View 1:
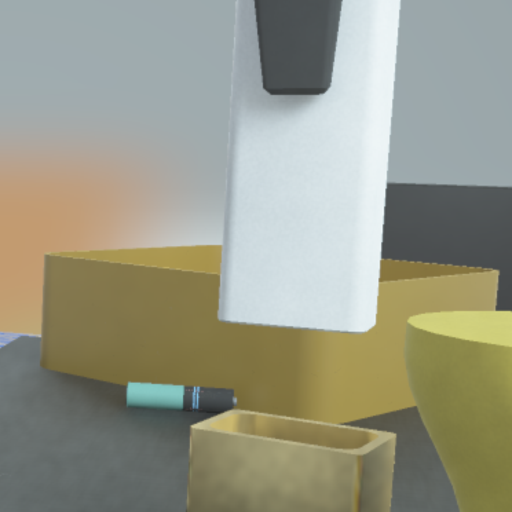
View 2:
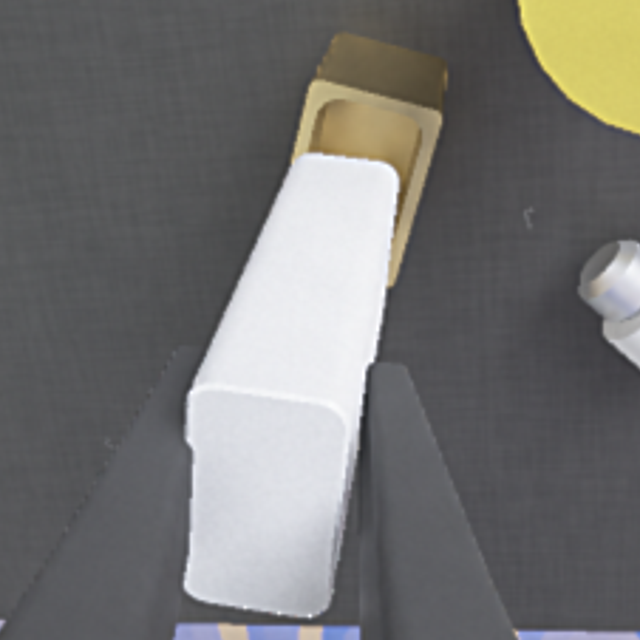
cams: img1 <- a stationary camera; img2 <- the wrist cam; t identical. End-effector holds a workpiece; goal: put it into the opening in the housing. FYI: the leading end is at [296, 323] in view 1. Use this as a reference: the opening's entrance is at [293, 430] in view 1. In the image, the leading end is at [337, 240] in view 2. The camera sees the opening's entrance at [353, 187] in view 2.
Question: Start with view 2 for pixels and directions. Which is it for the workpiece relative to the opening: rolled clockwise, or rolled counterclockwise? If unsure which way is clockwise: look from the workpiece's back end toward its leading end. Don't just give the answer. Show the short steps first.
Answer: Across its leading end, its midline runs from [288, 234] to [387, 247]
Matched to the opening, that would run from [289, 227] to [386, 253]
So it's rolled about 8° counterclockwise
Final answer: counterclockwise
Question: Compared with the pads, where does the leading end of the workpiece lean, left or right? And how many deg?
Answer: 6° right
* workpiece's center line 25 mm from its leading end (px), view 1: [303, 216]
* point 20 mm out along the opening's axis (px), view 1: [298, 347]
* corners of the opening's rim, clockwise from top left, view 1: [202, 426], [239, 411], [384, 433], [354, 451]
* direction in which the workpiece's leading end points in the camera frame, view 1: [-0.03, 0.99, 0.14]
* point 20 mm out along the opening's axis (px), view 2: [342, 224]
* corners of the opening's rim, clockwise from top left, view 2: [321, 93], [428, 121], [383, 276], [283, 249]
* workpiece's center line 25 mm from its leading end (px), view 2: [320, 299]
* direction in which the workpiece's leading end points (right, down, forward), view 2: [0.15, -0.42, 0.90]
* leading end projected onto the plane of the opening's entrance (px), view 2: [352, 191]
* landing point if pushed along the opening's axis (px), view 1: [289, 429]
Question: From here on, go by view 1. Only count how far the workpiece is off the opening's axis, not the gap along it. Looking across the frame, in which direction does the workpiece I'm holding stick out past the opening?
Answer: To the left.
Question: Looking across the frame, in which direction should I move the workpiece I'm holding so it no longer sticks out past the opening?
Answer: To the right.
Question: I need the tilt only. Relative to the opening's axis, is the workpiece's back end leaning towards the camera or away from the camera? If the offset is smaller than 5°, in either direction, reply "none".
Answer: none
